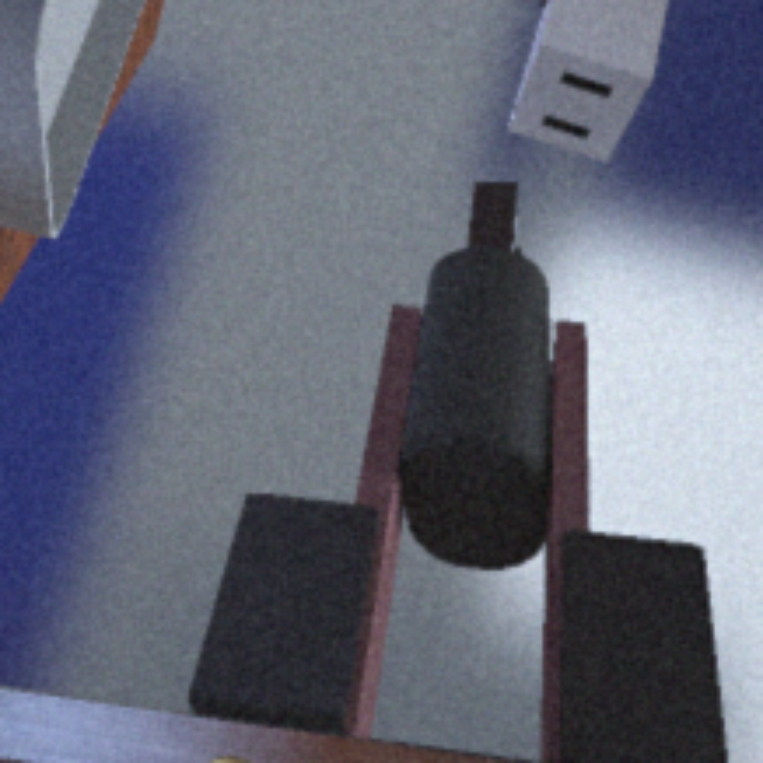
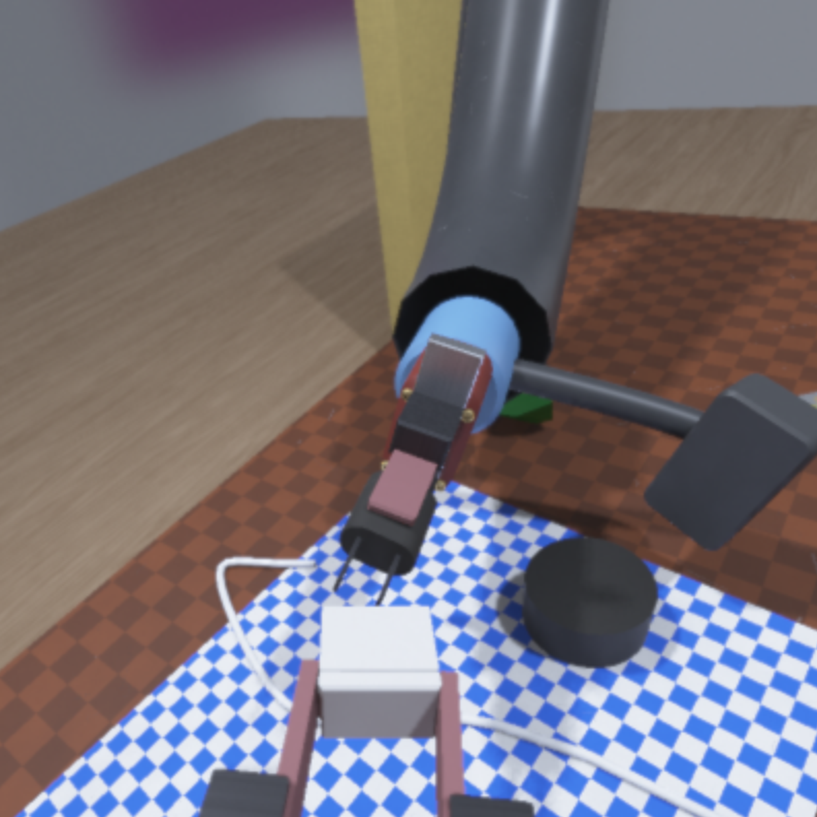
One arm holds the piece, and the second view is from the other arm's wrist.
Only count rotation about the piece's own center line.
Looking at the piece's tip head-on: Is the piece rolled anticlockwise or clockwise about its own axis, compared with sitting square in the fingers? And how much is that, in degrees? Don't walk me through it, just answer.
clockwise, 5°

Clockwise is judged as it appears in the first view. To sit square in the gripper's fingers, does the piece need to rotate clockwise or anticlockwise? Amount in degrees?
clockwise, 5°

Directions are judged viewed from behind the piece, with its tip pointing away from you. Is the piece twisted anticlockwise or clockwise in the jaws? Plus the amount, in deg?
anticlockwise, 5°

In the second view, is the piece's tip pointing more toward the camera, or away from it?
toward
